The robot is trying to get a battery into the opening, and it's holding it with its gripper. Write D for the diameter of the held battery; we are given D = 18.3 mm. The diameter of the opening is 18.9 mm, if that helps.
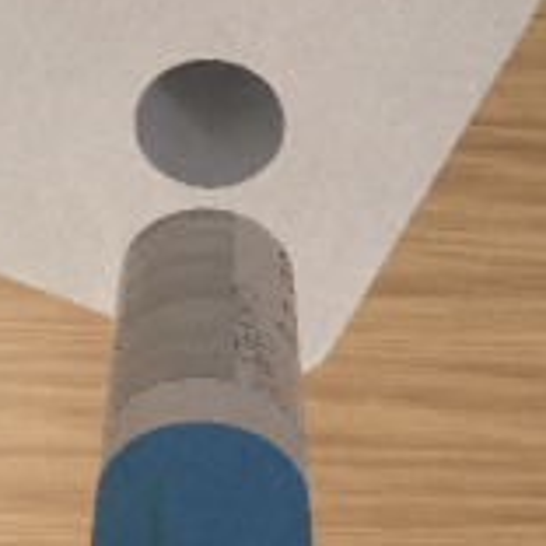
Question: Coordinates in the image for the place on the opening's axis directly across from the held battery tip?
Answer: x=206, y=278

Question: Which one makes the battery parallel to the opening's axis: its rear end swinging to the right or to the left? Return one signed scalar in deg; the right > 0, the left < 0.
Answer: 0

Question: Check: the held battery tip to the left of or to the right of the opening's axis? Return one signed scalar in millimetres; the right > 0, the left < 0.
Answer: 0

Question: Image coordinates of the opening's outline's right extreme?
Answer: x=285, y=127

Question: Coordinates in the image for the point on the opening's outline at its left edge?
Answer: x=133, y=122

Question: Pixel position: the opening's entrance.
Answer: x=209, y=124

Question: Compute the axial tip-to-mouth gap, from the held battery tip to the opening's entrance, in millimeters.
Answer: 26 mm

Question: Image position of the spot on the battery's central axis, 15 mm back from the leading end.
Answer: x=204, y=398

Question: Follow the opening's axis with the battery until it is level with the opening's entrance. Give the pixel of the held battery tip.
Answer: x=209, y=124

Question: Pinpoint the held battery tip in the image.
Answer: x=206, y=278
